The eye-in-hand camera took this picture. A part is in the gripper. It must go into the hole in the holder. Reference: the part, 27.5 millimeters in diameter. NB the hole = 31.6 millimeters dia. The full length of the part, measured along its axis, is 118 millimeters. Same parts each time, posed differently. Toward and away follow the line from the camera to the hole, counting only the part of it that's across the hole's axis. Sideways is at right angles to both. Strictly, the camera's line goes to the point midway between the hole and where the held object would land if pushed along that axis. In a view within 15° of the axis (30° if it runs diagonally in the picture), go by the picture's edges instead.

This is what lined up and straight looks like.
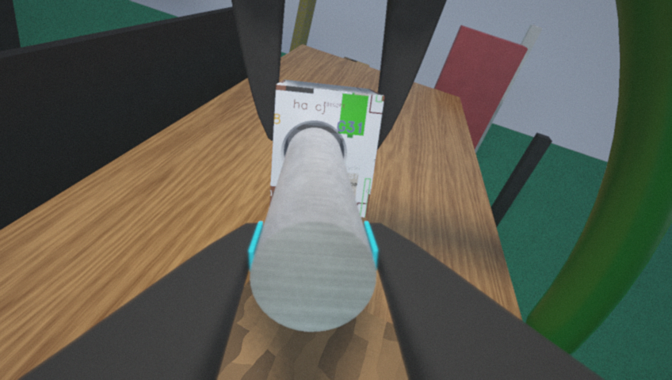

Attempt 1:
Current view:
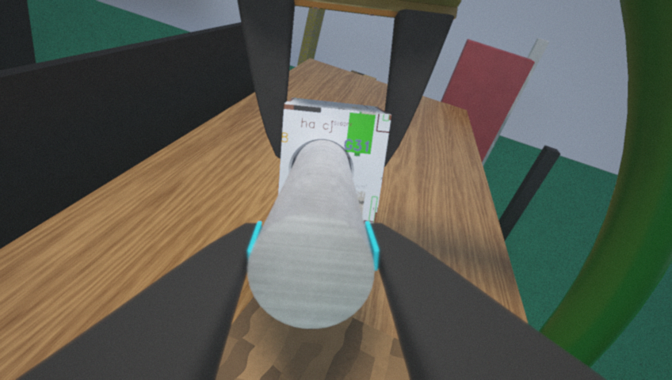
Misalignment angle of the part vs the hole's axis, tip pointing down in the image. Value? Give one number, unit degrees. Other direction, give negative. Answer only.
+2

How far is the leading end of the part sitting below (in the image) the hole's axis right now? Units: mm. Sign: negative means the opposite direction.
-2.8
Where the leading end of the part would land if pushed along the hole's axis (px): [322, 166]

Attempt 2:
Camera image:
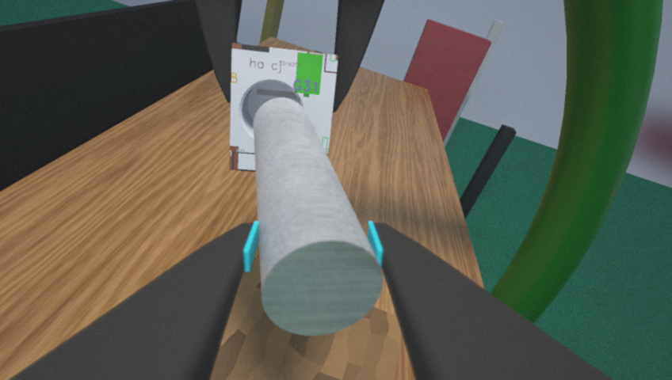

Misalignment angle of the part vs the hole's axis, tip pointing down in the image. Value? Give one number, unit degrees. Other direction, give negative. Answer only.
-9

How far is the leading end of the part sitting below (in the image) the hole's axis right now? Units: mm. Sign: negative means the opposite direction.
+3.9
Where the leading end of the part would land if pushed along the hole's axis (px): [282, 119]

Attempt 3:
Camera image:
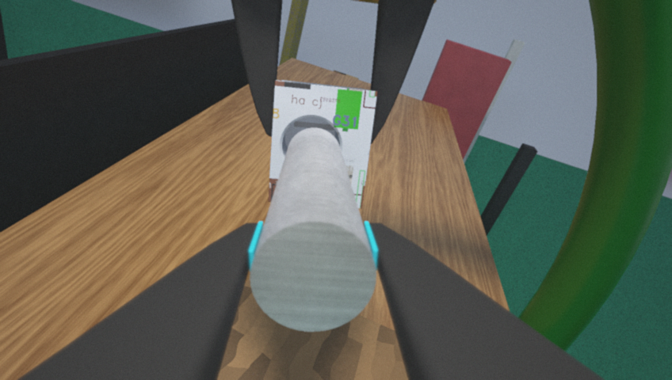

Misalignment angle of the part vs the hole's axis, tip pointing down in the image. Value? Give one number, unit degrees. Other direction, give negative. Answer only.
-2

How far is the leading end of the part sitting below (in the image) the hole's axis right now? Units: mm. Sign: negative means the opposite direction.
+1.8
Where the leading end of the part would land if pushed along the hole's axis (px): [313, 149]

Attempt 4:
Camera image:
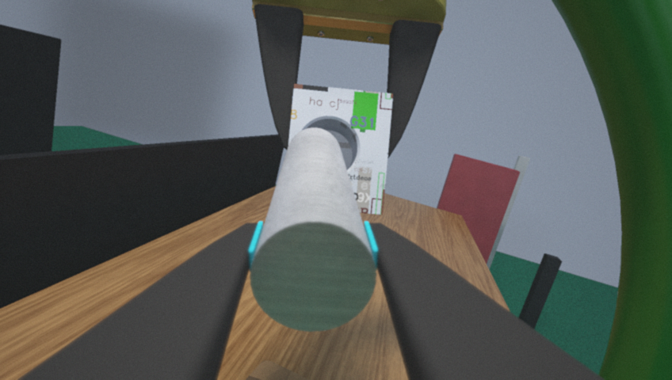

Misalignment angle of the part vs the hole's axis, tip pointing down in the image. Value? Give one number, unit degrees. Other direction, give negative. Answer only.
-20

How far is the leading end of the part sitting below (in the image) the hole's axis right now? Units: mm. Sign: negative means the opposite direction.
+5.0
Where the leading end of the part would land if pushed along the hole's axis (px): [314, 156]

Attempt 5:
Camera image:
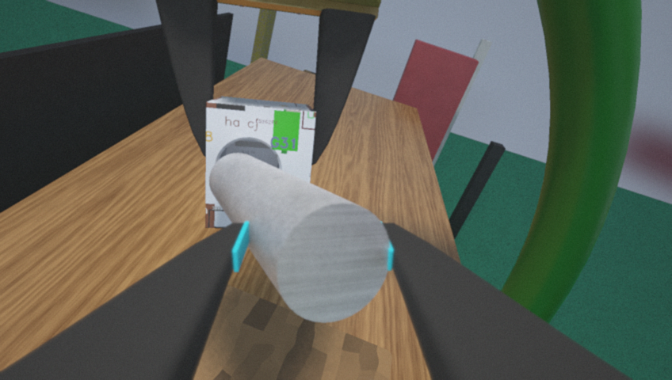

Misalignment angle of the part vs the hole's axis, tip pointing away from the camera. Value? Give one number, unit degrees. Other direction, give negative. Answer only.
+11

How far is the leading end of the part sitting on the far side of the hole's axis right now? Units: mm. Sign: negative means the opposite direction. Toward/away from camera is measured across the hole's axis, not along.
+4.6
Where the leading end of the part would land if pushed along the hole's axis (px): [239, 176]

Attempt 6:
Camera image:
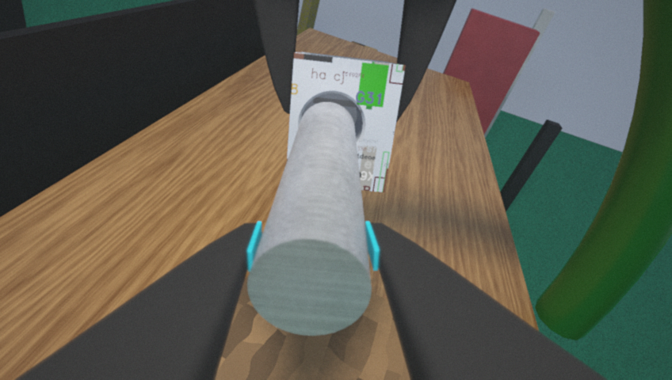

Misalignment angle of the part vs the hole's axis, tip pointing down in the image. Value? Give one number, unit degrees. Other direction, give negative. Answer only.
-6

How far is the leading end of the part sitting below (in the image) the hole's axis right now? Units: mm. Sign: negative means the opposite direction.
+1.4
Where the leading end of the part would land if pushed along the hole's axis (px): [327, 128]

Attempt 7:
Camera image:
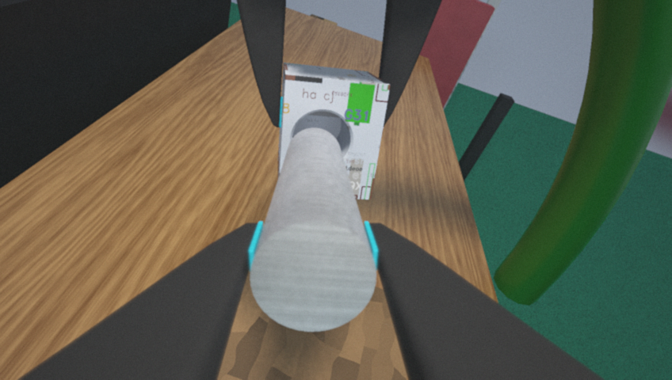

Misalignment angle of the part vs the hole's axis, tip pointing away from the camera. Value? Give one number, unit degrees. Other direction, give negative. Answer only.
+7

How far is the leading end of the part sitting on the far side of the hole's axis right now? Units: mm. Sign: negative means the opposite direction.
+2.1
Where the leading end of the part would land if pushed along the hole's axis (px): [312, 148]
